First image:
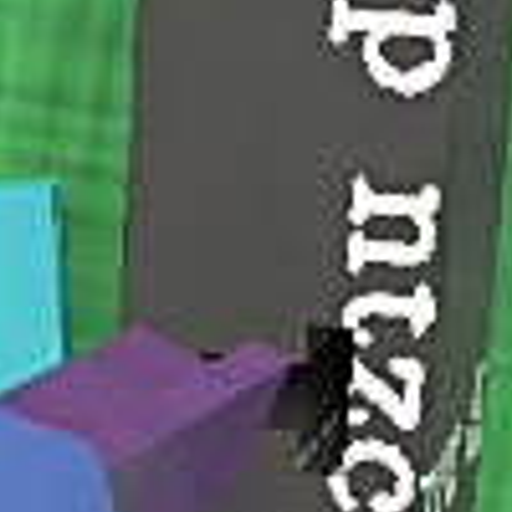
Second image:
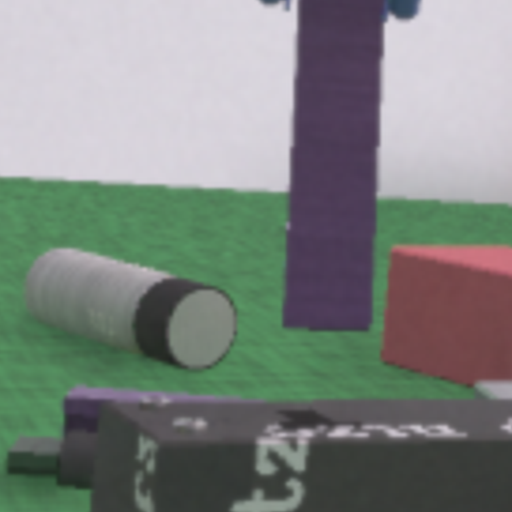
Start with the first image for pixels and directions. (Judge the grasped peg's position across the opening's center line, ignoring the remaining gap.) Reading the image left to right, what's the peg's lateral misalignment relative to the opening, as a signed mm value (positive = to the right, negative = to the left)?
-3.5 mm
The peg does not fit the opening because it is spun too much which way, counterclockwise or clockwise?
clockwise
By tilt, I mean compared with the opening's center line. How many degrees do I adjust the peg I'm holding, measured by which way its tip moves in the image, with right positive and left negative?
-7°
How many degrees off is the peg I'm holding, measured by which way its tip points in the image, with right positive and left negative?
7°
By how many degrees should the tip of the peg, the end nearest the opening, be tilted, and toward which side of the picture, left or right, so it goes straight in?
7° to the left
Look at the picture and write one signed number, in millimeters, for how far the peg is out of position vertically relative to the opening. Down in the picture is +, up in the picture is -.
-2.8 mm
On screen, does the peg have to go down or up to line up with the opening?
Down
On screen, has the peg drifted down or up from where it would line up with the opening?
Up
